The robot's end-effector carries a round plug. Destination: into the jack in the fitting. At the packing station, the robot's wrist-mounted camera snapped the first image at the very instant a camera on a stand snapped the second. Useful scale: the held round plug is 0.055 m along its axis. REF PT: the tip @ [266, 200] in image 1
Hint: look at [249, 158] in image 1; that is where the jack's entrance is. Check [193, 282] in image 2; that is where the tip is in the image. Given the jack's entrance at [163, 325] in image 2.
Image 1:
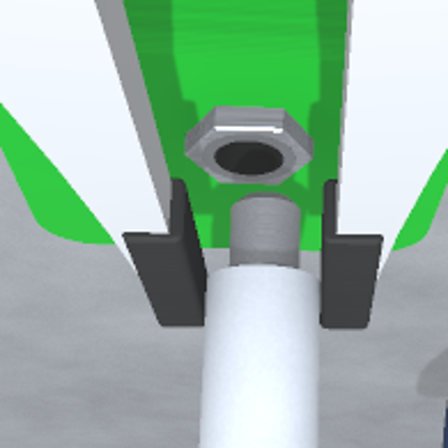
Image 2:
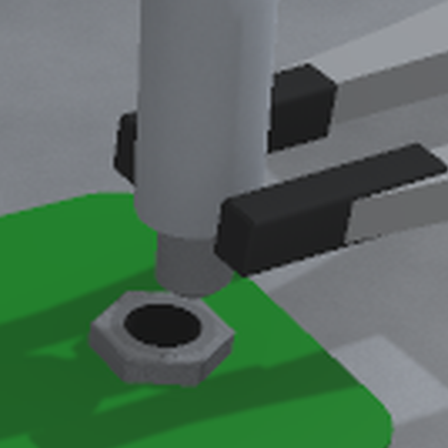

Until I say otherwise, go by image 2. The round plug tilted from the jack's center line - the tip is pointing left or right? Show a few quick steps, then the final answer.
Tip at [193, 282]
30 mm back along its center line: [203, 105]
If it were straight, that would be at [222, 99]
The difference has a component of 18.1 px left
At about 7.22 px/mm, that's 18.1 / 7.22 = 2.5 mm
Its rear end leans asin(2.5 / 30) = 5° that way, so its tip points right
Final answer: right
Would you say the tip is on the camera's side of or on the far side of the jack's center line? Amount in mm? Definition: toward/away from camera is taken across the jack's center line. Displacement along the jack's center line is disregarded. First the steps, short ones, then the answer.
Image 2: tip at [193, 282], jack at [163, 325]
Image 1: tip at [266, 200], jack at [249, 158]
Let g be the gap along the axis, d the offset away from image 2's camera, and s the offset to the right in image 2
s ≈ 3.5 mm
In image 2 it looks 6.7 mm out along the axis: 0.84 g + 0.55 d = 6.7
In image 1 it looks 6.7 mm out along the axis: 0.87 g - 0.28 d - 0.4 s = 6.7
Solving: g = 8.9 mm, d = -1.4 mm
Final answer: camera's side, 1.4 mm
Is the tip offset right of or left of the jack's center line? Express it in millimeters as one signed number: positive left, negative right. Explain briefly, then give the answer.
Tip at [193, 282], jack at [163, 325]
Gap along the axis ≈ 8.9 mm
Pushed straight in, it lands at [185, 332]
Its miss has a component of 23.5 px right
Scale that way ≈ 6.67 px/mm
Offset = 23.5 / 6.67 = 3.5 mm
Final answer: -3.5
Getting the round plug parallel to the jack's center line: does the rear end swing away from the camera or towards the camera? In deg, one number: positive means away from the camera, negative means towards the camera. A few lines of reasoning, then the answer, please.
If it were straight, the round plug would be seen about 58° from end-on
It's seen about 55° from end-on
Its rear end leans 58 - 55 = 3° towards the camera, so its tip points away from the camera
Final answer: 3
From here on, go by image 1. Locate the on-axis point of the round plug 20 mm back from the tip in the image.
[262, 318]
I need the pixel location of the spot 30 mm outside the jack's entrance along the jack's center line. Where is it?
[243, 325]
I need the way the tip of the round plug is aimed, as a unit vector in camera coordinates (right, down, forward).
[0.02, -0.97, 0.24]
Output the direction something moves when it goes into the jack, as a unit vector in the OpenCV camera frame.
[0.01, -0.94, 0.34]
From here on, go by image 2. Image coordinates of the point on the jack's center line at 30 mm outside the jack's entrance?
[189, 149]
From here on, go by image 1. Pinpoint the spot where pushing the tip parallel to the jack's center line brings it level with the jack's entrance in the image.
[267, 152]
